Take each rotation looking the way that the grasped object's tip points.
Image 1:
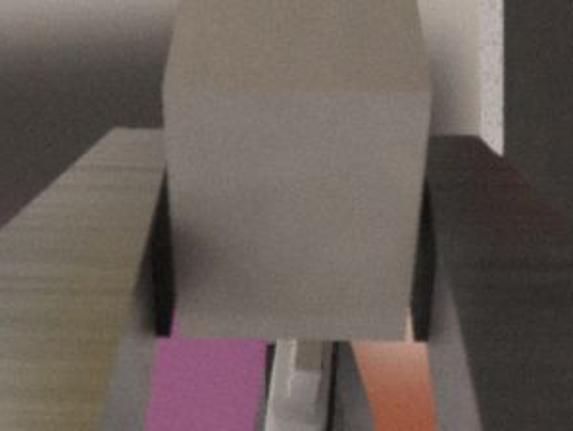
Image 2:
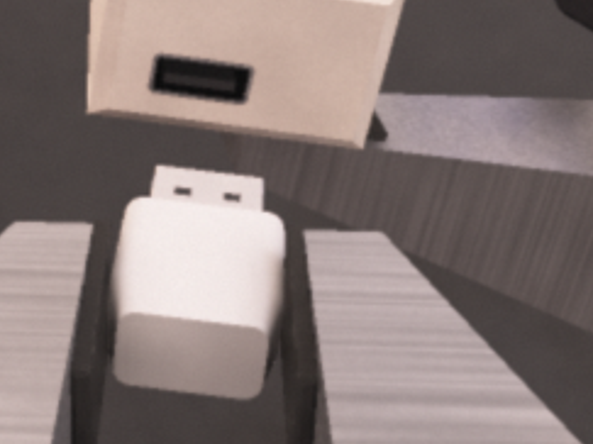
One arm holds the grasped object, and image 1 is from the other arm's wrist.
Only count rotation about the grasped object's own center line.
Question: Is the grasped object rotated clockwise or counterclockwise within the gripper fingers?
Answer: clockwise

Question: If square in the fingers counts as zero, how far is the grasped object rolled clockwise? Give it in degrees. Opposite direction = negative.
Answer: +5
